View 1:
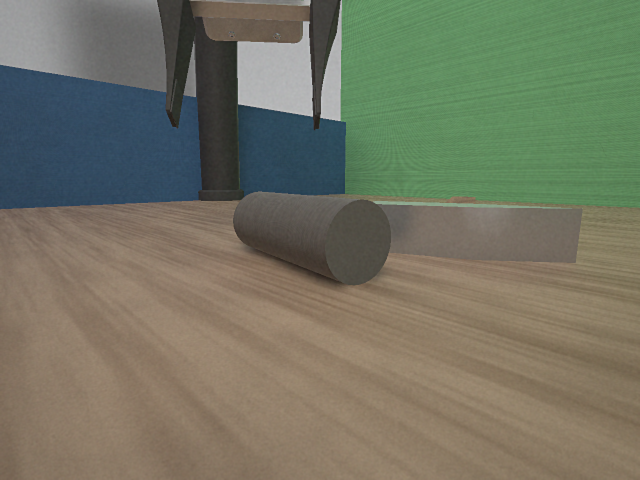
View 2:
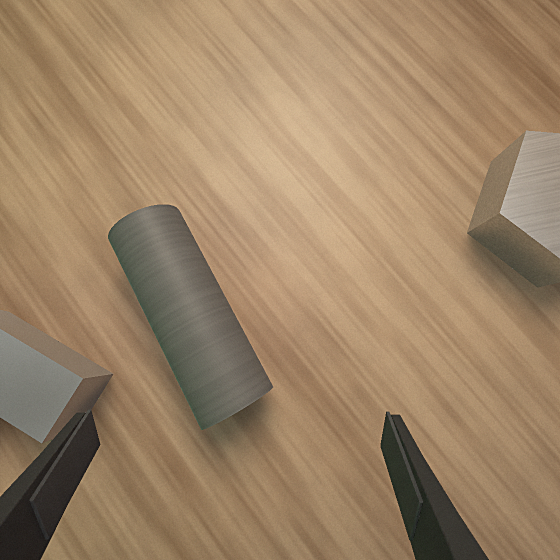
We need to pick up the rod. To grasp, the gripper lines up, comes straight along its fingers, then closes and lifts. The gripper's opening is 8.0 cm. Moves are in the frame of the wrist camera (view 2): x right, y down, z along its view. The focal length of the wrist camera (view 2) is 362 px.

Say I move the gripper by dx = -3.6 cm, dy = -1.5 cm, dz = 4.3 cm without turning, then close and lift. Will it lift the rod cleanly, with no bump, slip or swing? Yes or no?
No

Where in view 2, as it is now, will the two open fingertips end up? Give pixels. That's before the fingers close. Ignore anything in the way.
(59, 345) and (261, 346)

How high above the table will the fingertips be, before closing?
3.6 cm
